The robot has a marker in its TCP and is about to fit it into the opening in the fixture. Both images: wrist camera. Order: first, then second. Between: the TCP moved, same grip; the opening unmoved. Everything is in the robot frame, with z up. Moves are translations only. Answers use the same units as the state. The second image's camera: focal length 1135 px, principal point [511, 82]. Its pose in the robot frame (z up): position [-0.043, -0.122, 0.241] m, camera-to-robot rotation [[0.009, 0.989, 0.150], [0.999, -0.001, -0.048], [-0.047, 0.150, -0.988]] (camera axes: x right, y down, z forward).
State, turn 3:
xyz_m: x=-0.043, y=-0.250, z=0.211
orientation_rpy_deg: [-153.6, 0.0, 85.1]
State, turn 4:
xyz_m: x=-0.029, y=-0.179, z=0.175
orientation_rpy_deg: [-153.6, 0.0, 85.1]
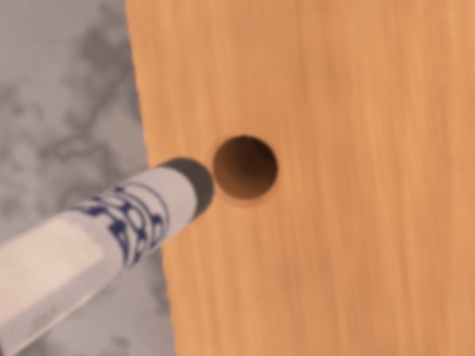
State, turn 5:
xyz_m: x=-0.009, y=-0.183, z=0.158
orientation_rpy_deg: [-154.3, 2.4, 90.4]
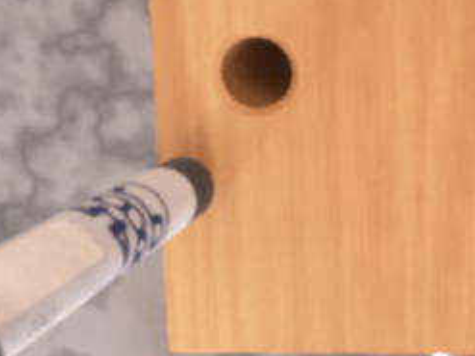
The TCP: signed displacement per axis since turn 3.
x=0.034, y=0.067, z=-0.053
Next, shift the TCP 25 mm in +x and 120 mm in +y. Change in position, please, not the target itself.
x=0.025, y=0.120, z=0.000
